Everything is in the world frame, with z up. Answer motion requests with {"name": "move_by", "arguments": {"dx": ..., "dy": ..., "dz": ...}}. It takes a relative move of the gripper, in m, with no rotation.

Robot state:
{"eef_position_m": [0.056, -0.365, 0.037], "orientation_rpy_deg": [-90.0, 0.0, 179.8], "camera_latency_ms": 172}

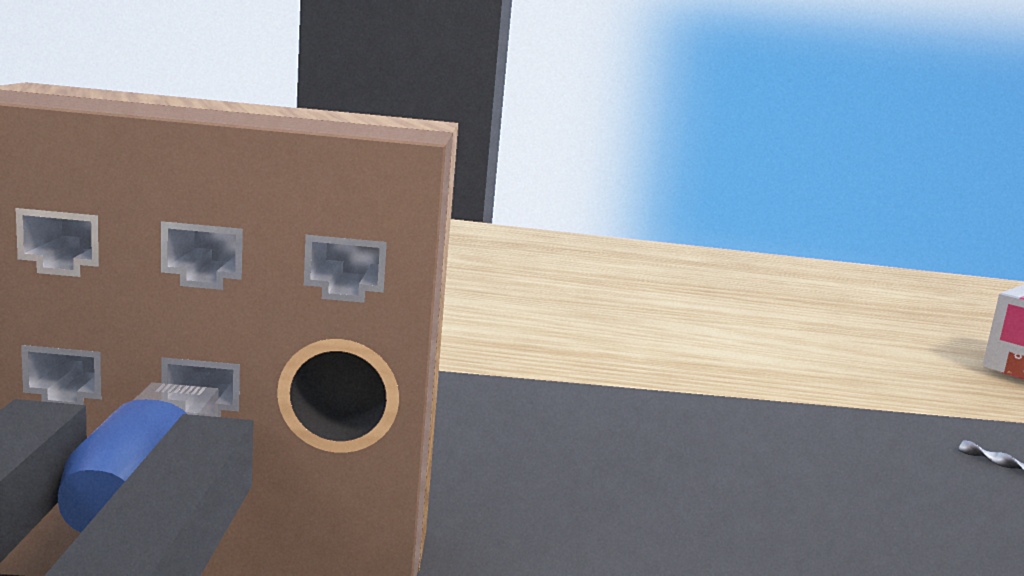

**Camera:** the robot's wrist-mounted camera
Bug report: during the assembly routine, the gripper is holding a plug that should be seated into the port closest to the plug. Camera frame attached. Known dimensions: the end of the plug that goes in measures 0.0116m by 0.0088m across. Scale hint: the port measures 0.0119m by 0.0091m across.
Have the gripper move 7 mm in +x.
{"name": "move_by", "arguments": {"dx": 0.007, "dy": 0.000, "dz": 0.000}}
